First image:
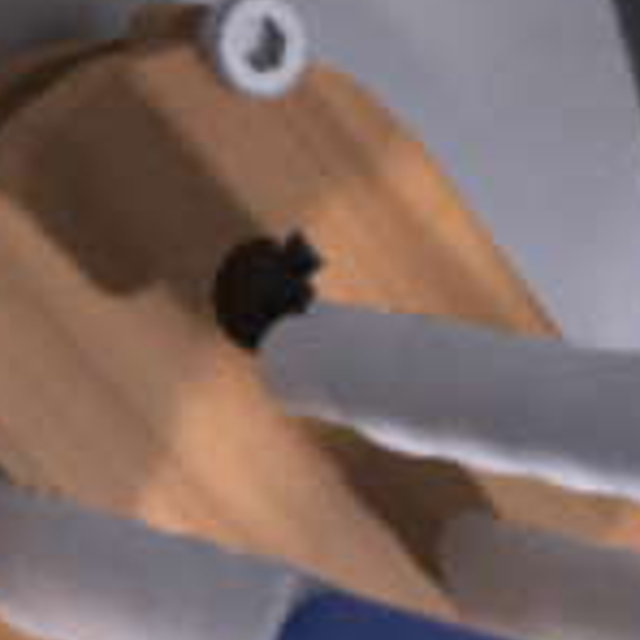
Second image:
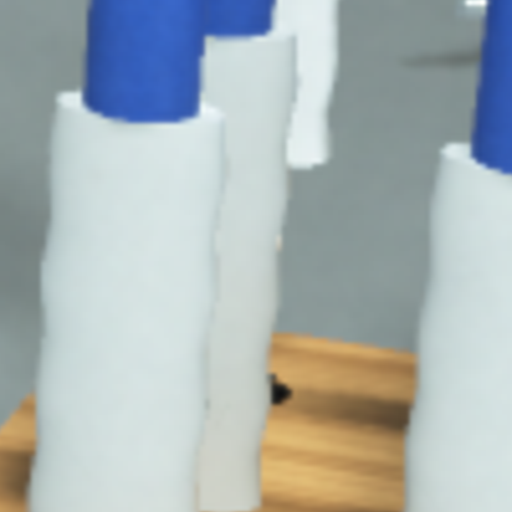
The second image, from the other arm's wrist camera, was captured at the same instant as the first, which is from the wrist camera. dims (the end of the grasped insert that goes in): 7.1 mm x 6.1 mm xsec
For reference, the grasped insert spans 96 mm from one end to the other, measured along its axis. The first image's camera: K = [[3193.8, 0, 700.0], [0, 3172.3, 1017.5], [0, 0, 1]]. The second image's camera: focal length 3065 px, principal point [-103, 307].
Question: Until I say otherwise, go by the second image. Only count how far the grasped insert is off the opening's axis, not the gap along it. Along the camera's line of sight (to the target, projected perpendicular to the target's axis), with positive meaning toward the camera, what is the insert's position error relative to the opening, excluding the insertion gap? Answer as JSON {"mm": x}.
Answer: {"mm": 5.0}

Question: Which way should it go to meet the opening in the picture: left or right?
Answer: Right

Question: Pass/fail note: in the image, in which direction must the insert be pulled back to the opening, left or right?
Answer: Right

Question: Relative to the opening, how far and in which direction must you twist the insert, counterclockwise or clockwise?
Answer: Twist it 22.4° clockwise.
